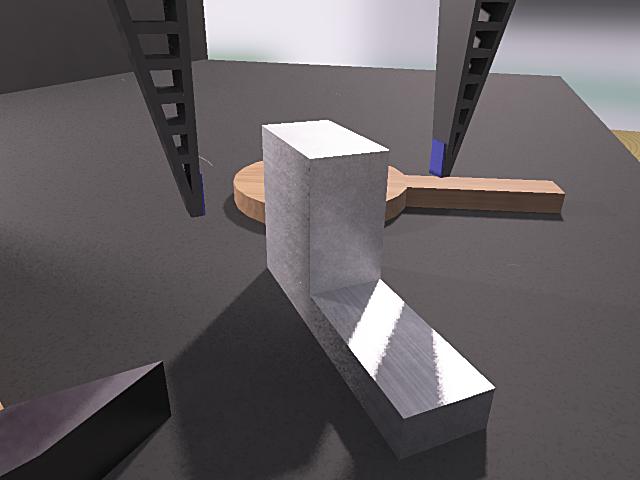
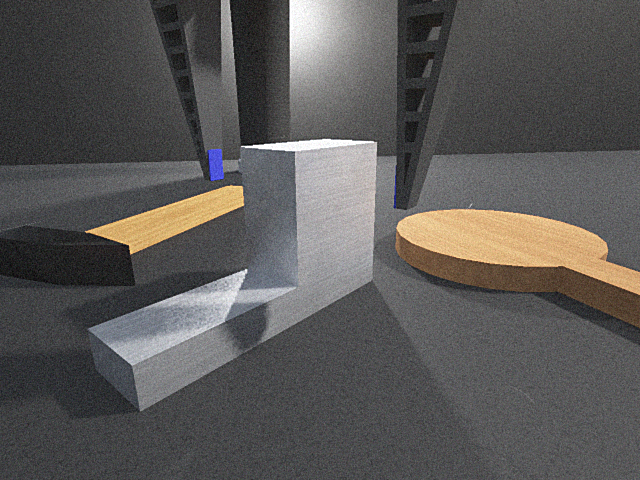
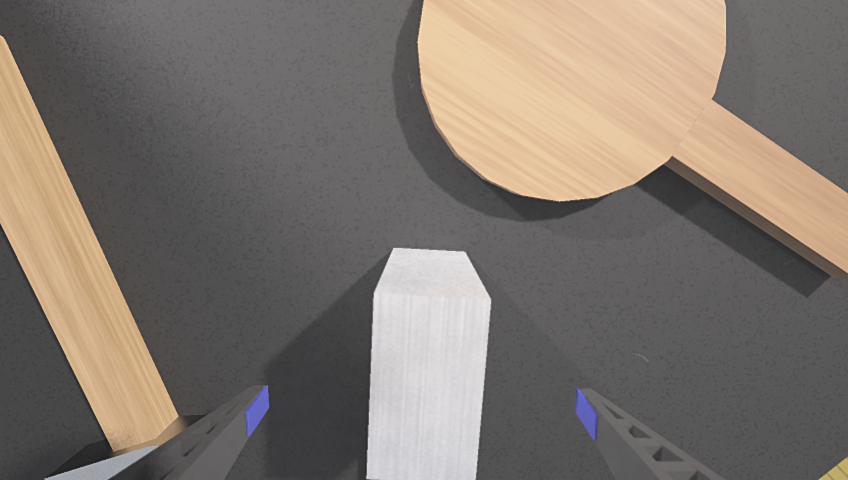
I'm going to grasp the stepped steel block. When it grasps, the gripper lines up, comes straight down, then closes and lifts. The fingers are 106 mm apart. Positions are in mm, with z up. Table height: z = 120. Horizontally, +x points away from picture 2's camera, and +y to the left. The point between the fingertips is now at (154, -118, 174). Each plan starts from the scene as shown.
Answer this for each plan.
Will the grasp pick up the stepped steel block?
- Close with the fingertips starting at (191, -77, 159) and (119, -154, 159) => Yes
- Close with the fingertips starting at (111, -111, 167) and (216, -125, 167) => No
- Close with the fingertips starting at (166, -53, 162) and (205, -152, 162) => No
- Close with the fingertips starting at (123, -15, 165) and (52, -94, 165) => No
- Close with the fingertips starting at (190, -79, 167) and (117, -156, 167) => Yes
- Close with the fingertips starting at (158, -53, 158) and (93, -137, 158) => No
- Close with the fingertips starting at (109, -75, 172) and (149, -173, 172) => No
